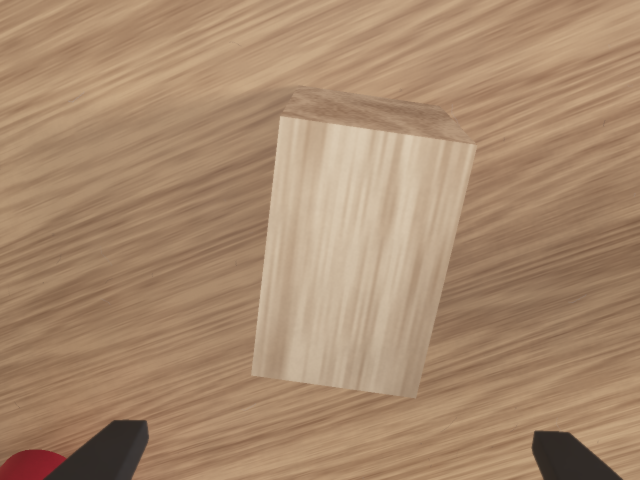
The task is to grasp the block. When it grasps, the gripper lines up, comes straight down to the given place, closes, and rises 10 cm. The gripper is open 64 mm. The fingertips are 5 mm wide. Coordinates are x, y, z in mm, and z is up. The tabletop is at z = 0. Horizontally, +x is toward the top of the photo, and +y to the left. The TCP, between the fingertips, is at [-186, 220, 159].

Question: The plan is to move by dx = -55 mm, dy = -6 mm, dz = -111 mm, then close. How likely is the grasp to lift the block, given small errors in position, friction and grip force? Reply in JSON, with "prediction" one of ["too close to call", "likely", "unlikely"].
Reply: {"prediction": "unlikely"}

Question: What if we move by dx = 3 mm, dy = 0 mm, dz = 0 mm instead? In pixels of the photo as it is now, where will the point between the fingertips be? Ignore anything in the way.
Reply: [338, 417]

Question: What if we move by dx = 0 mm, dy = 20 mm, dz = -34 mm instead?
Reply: [249, 327]

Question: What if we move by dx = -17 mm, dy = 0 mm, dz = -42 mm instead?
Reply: [339, 372]
